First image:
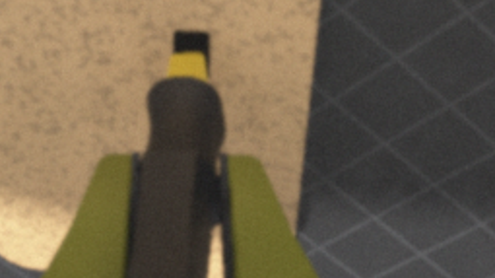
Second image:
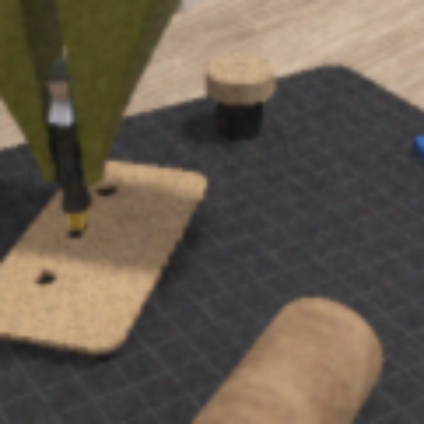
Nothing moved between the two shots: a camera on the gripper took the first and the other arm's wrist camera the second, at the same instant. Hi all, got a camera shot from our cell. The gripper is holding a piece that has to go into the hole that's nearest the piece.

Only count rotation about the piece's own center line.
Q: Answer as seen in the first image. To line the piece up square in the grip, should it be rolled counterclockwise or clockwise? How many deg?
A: 8 deg clockwise
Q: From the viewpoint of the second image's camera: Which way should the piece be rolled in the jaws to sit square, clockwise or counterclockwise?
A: Clockwise
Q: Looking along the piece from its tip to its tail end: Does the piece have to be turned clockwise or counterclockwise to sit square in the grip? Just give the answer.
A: Counterclockwise
